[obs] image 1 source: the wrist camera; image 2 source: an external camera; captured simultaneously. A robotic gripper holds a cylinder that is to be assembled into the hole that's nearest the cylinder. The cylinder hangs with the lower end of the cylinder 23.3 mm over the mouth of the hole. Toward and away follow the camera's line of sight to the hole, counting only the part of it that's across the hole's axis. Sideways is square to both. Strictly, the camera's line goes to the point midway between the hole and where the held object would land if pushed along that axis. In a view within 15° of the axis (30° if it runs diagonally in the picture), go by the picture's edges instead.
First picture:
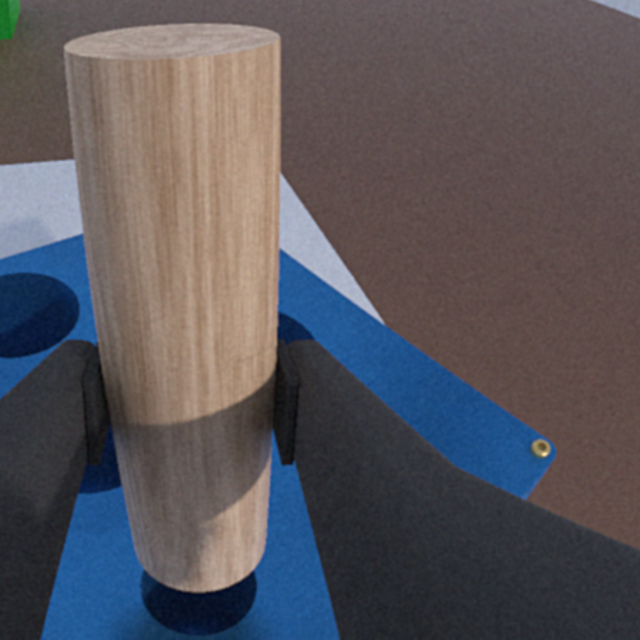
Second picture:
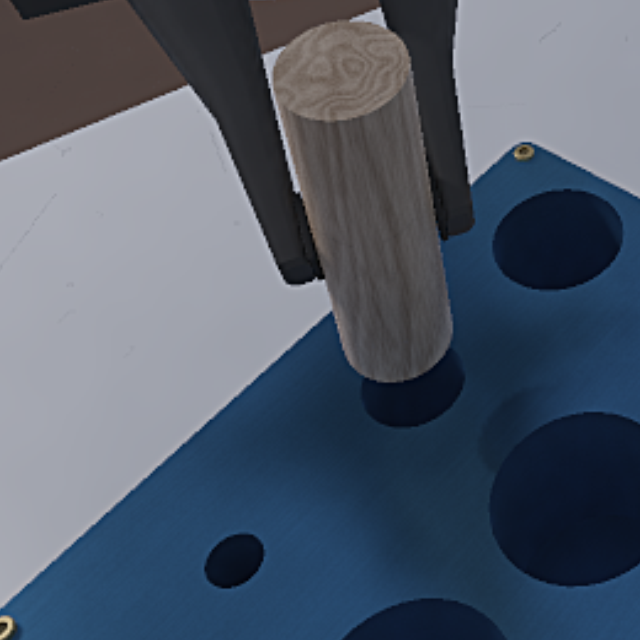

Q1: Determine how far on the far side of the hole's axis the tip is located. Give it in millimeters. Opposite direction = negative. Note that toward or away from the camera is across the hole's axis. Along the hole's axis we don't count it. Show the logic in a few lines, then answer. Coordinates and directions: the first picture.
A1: The first picture: tip at (199, 538), hole at (198, 585)
The second picture: tip at (398, 333), hole at (413, 382)
Let g be the gap along the axis, d the offset away from the first picture's camera, and s the offset to the right in the first picture
s ≈ 0.0 mm
In the first picture it looks 10.4 mm out along the axis: 0.37 g + 0.93 d = 10.4
In the second picture it looks 12.6 mm out along the axis: 0.61 g - 0.79 d + 0.05 s = 12.6
Solving: g = 23.2 mm, d = 2.0 mm
Final answer: 2.0

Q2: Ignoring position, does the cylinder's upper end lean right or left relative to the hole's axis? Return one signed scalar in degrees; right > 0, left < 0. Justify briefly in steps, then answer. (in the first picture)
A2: Tip at (199, 538)
50 mm back along its center line: (189, 364)
If it were straight, that would be at (203, 393)
The difference has a component of 15.7 px left
At about 6.61 px/mm, that's 15.7 / 6.61 = 2.4 mm
Its upper end leans asin(2.4 / 50) = 3° that way, so its tip points right
Final answer: -3

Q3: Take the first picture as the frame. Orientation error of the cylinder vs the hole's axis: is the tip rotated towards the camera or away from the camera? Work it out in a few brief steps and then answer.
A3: Tip at (199, 538)
50 mm back along its center line: (189, 364)
If it were straight, that would be at (203, 393)
The difference has a component of 31.0 px away from the camera
At about 4.8 px/mm, that's 31.0 / 4.8 = 6.5 mm
Its upper end leans asin(6.5 / 50) = 7° that way, so its tip points towards the camera
Final answer: Towards
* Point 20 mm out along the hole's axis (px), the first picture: (199, 553)
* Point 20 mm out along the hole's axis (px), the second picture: (399, 335)
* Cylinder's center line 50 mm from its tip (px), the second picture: (373, 216)
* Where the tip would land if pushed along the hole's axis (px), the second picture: (414, 388)
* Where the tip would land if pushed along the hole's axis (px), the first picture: (198, 578)
